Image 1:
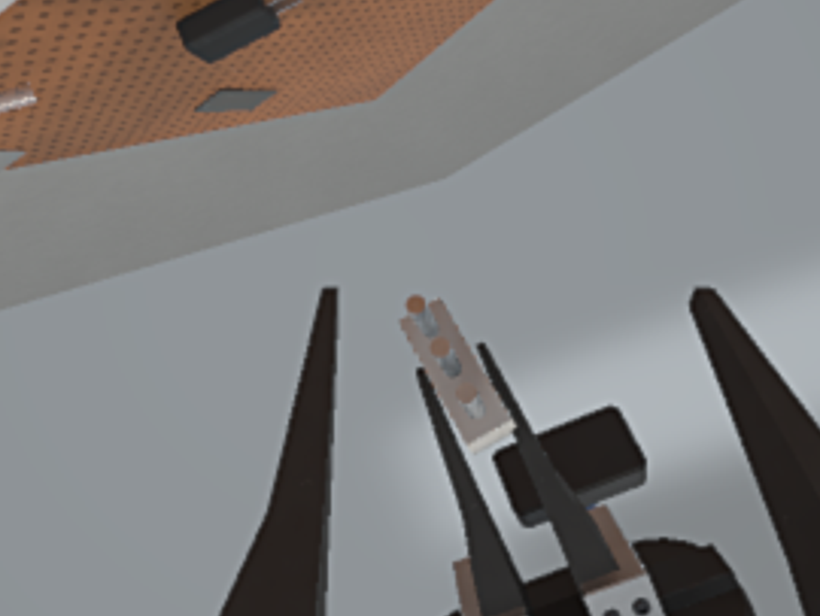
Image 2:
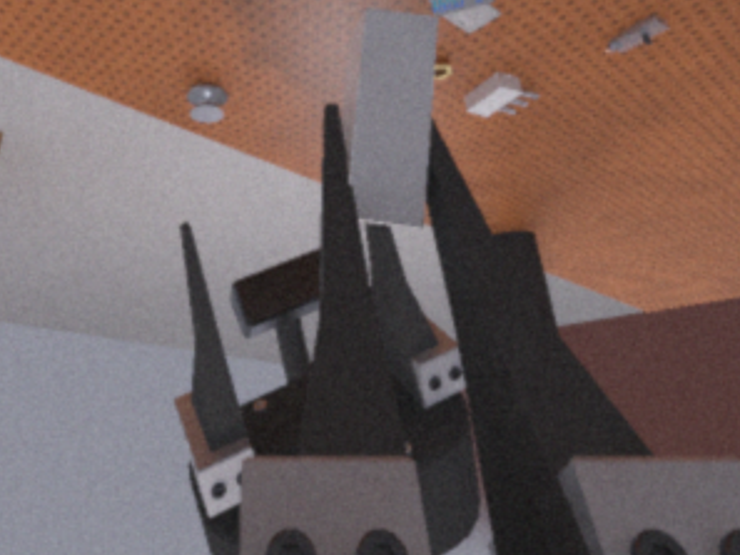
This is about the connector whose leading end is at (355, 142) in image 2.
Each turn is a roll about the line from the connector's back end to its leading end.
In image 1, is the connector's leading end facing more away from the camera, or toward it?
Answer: Toward
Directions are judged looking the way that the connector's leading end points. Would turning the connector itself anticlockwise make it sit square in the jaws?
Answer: Yes
